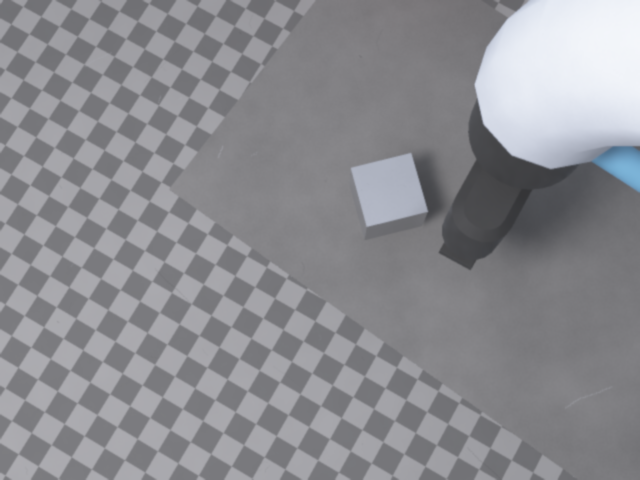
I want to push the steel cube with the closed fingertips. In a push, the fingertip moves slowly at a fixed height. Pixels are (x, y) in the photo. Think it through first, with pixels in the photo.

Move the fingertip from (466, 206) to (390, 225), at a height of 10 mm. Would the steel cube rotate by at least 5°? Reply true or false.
Center of mass: (387, 197)
Looking along the push, its line passes 14 mm left of the center of mass.
Pushing on the left turns it clockwise.
Answer: true
